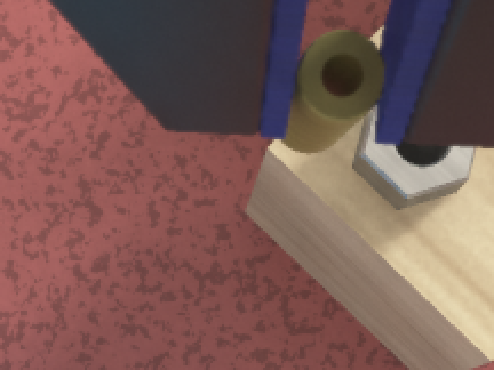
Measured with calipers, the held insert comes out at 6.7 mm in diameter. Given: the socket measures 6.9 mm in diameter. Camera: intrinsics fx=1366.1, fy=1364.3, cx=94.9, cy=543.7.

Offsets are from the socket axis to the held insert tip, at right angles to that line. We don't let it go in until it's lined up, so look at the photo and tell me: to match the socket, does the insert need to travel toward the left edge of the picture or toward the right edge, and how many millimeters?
Toward the right edge, 18.9 mm
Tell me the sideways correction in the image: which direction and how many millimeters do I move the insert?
Right, 18.9 mm
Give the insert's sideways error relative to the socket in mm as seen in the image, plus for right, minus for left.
-18.9 mm
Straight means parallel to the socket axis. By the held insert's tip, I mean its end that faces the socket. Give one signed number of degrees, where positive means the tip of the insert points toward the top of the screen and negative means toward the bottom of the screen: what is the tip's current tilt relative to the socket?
5
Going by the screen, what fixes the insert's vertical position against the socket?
Bring it higher
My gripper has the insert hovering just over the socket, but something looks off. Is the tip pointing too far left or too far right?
Too far left.
